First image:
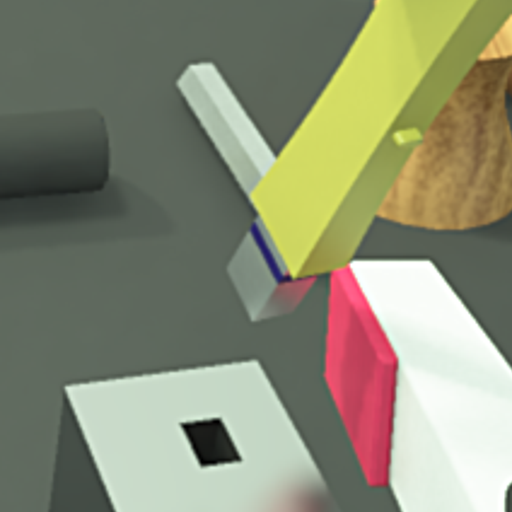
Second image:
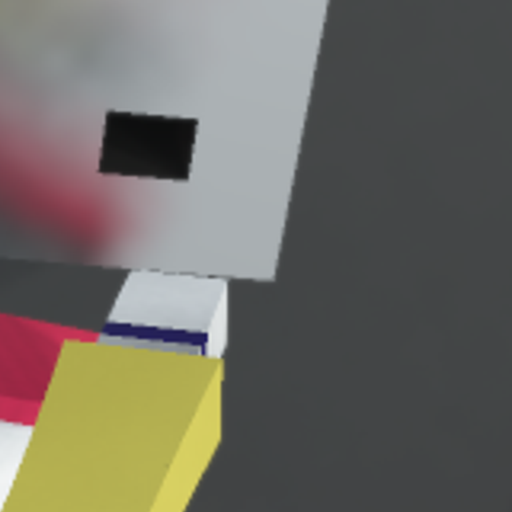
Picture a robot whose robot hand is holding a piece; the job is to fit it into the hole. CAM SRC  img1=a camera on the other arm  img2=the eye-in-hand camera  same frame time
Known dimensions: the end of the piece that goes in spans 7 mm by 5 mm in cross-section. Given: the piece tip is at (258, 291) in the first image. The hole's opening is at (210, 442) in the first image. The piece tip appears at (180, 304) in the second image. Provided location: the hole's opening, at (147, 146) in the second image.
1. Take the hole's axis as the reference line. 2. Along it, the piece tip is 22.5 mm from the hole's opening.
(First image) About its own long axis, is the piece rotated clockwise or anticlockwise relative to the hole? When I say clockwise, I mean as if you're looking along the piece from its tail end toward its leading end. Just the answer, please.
Anticlockwise
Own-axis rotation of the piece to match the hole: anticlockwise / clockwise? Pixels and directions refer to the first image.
Clockwise
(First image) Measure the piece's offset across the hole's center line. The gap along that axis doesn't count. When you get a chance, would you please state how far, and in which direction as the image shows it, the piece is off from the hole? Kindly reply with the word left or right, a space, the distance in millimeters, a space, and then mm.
right 1.8 mm
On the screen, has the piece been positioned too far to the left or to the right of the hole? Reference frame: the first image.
It has been positioned too far to the right.
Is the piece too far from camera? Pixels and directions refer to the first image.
Yes
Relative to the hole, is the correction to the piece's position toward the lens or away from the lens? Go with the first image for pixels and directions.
Toward the lens
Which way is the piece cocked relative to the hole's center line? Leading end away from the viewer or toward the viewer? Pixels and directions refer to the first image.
Away
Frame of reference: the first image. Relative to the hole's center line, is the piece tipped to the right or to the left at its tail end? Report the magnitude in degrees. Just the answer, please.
13° right
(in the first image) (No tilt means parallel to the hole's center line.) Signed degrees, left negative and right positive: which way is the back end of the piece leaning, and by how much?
+13°
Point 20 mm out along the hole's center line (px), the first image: (237, 313)
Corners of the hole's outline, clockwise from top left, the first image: (179, 423), (220, 417), (243, 461), (200, 468)
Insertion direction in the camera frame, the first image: [-0.08, 0.82, 0.56]
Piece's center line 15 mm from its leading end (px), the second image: (132, 414)
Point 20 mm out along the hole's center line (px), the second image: (177, 260)
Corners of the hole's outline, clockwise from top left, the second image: (106, 110), (198, 119), (188, 181), (97, 173)
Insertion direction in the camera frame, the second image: [-0.11, -0.55, 0.83]
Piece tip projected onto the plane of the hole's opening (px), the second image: (147, 171)
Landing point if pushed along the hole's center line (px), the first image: (227, 437)
